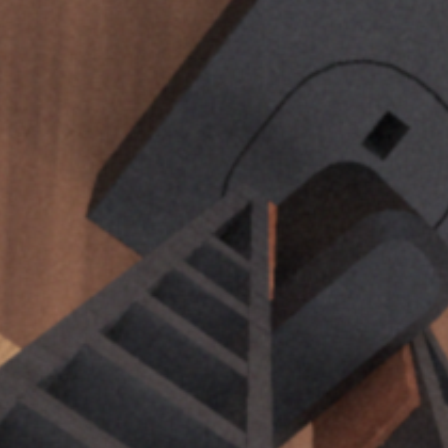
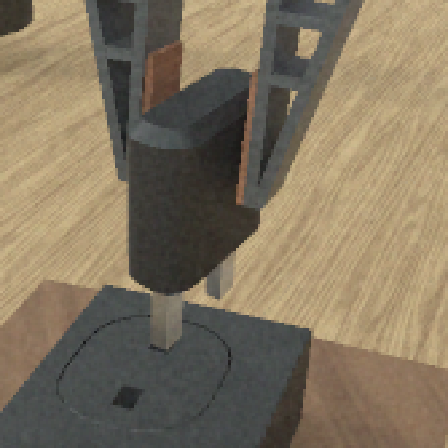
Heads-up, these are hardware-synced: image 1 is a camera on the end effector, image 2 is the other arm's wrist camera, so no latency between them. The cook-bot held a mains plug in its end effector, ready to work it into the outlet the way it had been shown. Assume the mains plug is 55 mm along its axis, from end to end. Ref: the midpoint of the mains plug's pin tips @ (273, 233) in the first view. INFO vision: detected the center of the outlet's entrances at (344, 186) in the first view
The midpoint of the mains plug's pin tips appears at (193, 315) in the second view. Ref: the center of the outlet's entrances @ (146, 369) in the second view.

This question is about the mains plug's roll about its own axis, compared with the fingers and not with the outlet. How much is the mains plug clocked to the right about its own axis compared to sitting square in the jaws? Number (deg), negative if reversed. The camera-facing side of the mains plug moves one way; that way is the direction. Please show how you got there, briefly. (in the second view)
Across its tip, its midline runs from (186, 312) to (201, 319)
Square in the fingers, that would run from (185, 313) to (201, 317)
So it's rolled about 13° to the left
Answer: -13

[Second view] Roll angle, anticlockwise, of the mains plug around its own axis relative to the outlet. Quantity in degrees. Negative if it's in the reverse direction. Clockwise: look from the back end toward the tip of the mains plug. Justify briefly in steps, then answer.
Across its tip, its midline runs from (186, 312) to (201, 319)
Matched to the outlet, that would run from (185, 313) to (201, 317)
So it's rolled about 13° clockwise
Answer: -13

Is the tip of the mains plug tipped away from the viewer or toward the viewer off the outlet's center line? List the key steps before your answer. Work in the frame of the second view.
If it were straight, the mains plug would be seen about 56° from end-on
It's seen about 52° from end-on
Its back end leans 56 - 52 = 4° toward the viewer, so its tip points away from the viewer
Answer: Away

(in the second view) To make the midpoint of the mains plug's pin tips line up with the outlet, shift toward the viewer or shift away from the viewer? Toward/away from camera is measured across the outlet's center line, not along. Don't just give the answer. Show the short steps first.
The second view: tip at (193, 315), outlet at (146, 369)
The first view: tip at (273, 233), outlet at (344, 186)
Let g be the gap along the axis, d the offset away from the second view's camera, and s the offset to the right in the second view
s ≈ 10.4 mm
In the second view it looks 12.1 mm out along the axis: 0.8 g + 0.6 d - 0.02 s = 12.1
In the first view it looks -13.5 mm across the axis (right is positive): -0.69 d - 0.72 s = -13.5
Solving: g = 8.9 mm, d = 8.7 mm
Answer: Toward
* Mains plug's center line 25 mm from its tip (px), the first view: (290, 275)
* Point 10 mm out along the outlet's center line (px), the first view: (352, 203)
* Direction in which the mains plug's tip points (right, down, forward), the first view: [-0.12, -0.18, 0.98]
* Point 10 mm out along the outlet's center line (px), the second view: (146, 332)
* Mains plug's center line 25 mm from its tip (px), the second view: (197, 223)
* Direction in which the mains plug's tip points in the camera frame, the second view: [-0.04, 0.70, 0.71]
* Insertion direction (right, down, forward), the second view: [-0.04, 0.76, 0.65]
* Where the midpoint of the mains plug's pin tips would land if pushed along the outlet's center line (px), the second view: (192, 347)
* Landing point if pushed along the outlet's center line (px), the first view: (269, 216)
